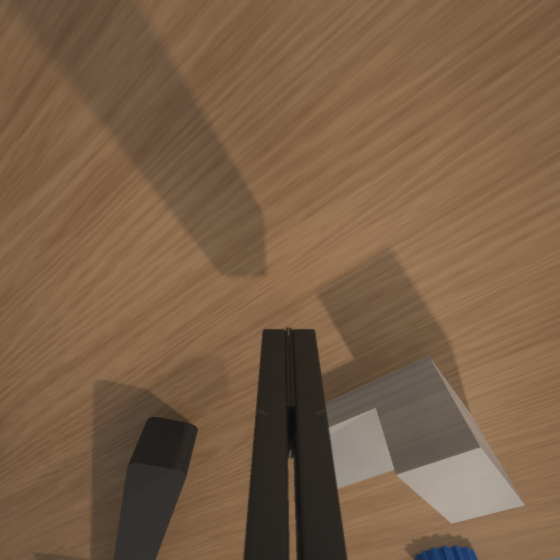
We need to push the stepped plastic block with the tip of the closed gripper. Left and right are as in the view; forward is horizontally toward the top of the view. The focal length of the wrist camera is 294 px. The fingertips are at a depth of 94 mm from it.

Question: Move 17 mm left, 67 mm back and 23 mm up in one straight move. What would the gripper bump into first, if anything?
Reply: Nothing
